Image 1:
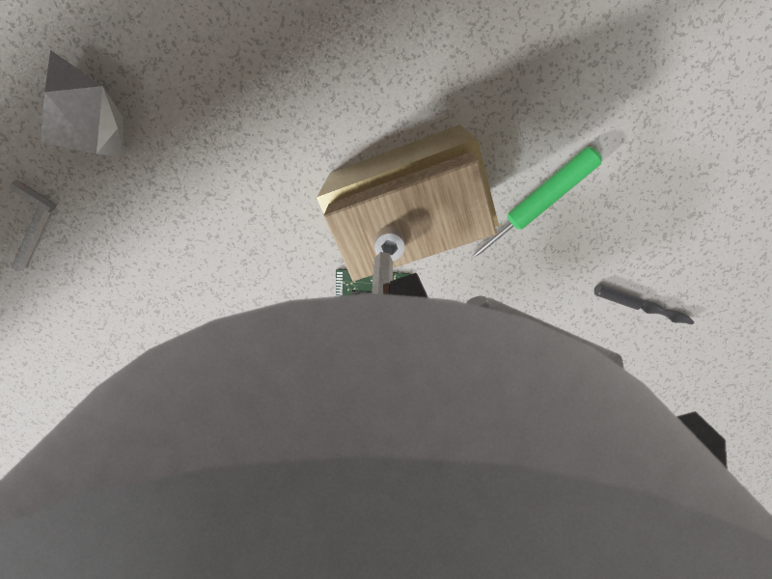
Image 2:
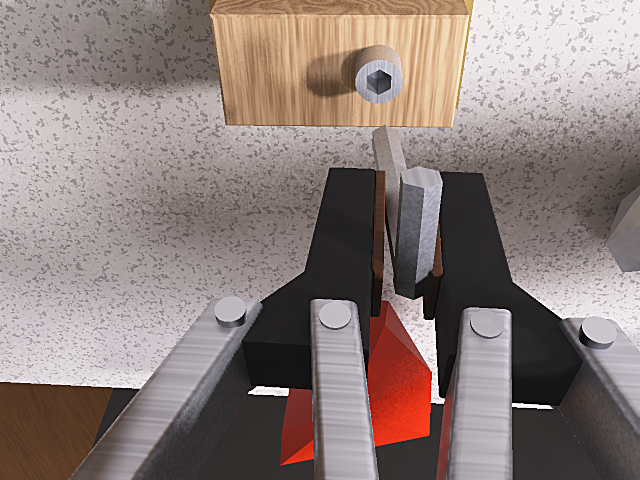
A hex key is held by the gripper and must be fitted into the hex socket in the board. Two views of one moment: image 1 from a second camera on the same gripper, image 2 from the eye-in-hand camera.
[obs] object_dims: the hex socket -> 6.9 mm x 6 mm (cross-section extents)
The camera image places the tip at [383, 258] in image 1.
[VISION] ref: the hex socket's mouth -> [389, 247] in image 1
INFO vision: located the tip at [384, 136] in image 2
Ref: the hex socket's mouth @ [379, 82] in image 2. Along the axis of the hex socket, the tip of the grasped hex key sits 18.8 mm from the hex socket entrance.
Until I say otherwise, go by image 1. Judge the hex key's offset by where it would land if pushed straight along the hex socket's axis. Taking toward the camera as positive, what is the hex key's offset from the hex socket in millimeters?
3.4 mm

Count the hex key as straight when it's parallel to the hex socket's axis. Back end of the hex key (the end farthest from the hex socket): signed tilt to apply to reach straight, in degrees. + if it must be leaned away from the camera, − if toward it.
-7°

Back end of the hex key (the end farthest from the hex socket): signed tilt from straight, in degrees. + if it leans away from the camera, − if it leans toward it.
7°
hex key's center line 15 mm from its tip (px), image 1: [382, 282]
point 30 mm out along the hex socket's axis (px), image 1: [390, 281]
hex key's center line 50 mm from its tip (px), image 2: [412, 272]
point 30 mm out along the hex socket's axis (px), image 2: [382, 149]
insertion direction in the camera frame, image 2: [0.04, -0.67, 0.74]
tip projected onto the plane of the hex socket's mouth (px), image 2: [382, 96]
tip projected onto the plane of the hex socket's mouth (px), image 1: [383, 239]

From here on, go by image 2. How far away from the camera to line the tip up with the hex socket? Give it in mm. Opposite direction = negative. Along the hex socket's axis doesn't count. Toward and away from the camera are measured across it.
-4.0

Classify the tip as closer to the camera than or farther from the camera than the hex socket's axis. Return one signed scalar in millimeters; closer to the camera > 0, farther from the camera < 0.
-4.0
